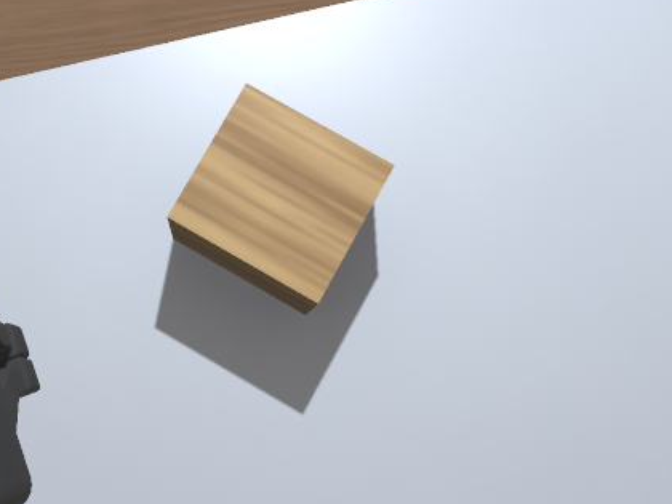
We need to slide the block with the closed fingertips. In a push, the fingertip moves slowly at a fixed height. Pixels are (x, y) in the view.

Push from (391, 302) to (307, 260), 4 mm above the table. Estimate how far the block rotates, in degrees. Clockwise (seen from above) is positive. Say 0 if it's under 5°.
13
